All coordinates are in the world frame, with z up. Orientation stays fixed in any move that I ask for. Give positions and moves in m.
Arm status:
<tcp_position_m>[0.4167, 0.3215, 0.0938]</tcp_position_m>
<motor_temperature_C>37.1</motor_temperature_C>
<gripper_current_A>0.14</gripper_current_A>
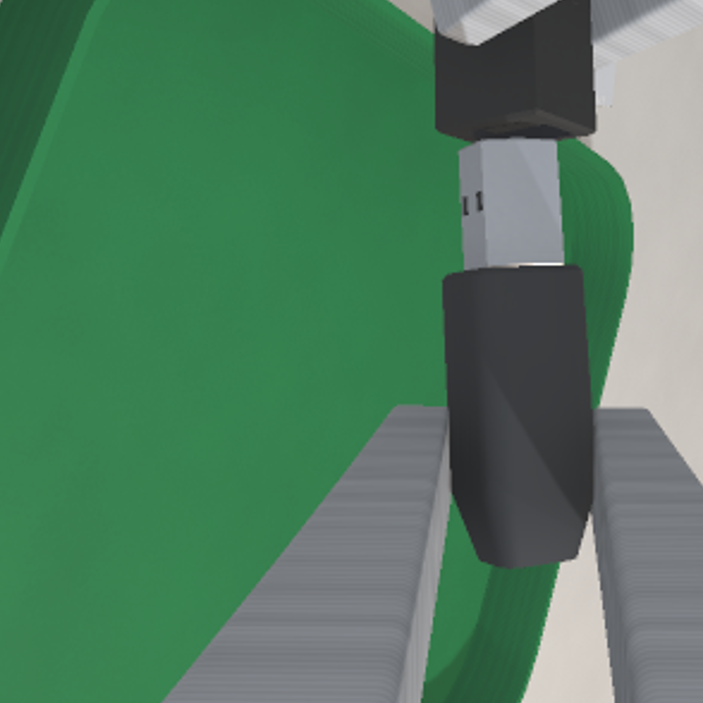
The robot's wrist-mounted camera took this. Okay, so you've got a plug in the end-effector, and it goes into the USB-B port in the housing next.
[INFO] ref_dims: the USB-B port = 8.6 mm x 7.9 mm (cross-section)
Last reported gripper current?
0.14 A

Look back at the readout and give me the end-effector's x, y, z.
[0.4167, 0.3215, 0.0938]
